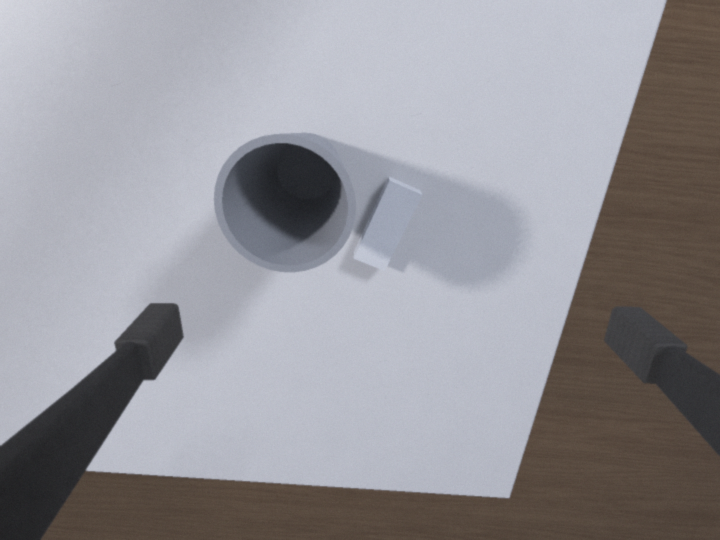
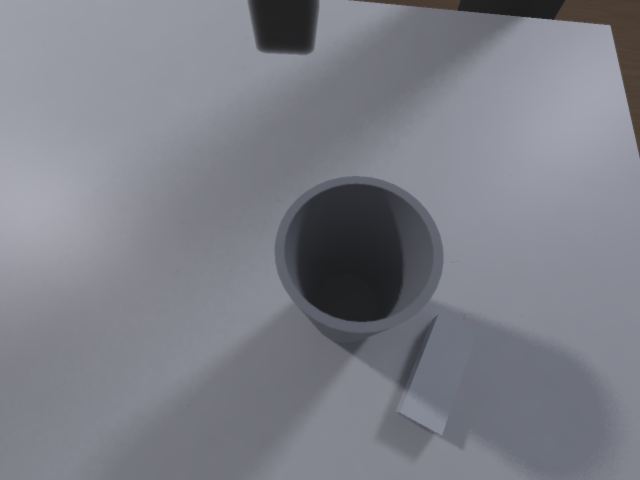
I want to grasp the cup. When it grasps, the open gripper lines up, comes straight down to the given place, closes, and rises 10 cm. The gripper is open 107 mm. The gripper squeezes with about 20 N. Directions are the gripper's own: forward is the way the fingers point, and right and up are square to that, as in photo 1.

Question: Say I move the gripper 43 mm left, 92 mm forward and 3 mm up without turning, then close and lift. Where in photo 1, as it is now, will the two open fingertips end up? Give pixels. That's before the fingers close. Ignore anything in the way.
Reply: [158, 208] and [403, 211]

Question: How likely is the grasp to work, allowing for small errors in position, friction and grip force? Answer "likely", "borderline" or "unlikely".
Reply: likely

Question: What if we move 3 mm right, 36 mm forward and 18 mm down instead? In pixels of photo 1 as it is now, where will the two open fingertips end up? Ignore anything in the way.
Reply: [235, 315] and [548, 318]

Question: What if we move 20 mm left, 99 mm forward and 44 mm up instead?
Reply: [203, 109] and [460, 112]

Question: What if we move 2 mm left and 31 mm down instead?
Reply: [192, 418] and [575, 420]

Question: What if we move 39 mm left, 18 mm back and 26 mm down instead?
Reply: [3, 452] and [455, 454]

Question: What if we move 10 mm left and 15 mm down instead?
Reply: [153, 370] and [557, 373]

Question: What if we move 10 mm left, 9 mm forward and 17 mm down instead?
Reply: [165, 358] and [541, 360]
